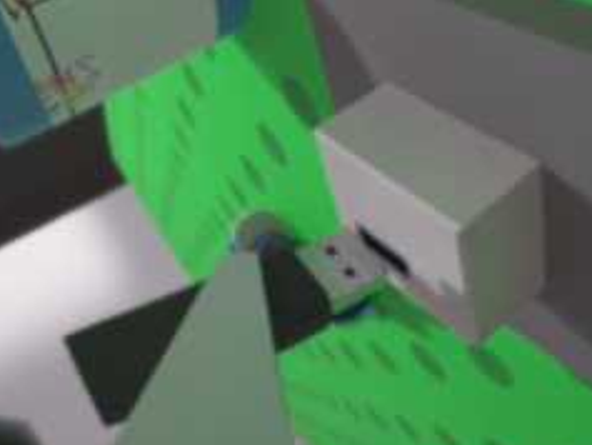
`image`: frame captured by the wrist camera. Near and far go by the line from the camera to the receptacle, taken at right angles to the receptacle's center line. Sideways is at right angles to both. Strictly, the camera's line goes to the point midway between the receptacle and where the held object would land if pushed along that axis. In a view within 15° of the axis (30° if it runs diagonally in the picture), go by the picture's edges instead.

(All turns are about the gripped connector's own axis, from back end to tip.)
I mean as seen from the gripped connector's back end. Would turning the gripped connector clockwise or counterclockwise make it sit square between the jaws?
Counterclockwise
